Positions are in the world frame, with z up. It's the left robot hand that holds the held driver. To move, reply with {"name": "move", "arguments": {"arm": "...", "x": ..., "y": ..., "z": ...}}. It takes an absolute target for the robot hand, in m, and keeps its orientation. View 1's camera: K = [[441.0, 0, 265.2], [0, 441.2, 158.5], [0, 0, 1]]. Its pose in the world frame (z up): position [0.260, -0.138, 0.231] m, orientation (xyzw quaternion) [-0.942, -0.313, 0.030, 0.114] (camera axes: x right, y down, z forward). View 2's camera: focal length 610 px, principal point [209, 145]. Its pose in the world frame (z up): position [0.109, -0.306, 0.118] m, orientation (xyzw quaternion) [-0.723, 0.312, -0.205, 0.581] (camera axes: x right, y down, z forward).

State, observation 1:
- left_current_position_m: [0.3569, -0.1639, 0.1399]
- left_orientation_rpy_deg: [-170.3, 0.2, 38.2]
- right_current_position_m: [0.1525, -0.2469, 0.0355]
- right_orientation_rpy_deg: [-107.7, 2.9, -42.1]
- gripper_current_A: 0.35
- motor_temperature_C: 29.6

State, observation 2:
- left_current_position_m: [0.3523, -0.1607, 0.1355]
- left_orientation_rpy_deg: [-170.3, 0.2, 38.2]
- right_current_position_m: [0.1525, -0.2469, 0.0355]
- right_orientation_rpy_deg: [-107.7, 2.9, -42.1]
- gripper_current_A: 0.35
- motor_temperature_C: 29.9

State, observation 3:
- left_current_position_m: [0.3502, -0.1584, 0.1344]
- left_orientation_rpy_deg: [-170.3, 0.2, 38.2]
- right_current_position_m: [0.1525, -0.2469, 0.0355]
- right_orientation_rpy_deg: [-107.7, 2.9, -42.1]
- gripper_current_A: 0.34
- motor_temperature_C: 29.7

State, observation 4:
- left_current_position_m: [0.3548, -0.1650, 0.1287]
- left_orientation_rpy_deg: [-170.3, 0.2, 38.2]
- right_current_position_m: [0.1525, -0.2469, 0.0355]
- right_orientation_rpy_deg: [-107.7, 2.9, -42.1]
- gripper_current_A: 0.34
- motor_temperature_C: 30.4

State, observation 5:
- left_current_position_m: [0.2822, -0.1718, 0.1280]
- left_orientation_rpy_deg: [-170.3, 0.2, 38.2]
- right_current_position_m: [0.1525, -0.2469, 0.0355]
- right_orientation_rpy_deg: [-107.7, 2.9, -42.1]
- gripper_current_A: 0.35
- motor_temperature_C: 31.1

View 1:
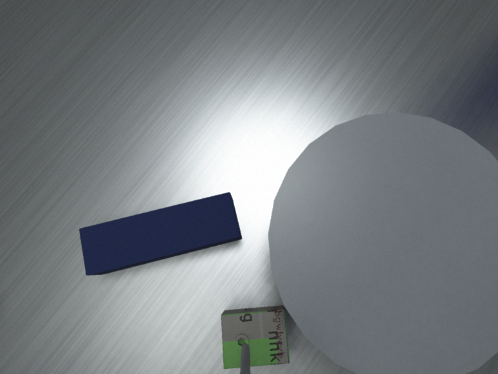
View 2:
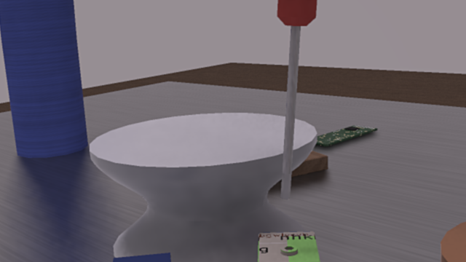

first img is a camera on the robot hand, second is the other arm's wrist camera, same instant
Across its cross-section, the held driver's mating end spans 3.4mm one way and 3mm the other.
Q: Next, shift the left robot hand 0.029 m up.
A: {"name": "move", "arguments": {"arm": "left", "x": 0.2822, "y": -0.1718, "z": 0.1570}}
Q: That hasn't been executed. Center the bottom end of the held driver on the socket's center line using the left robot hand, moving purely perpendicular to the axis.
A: {"name": "move", "arguments": {"arm": "left", "x": 0.2809, "y": -0.1739, "z": 0.1280}}
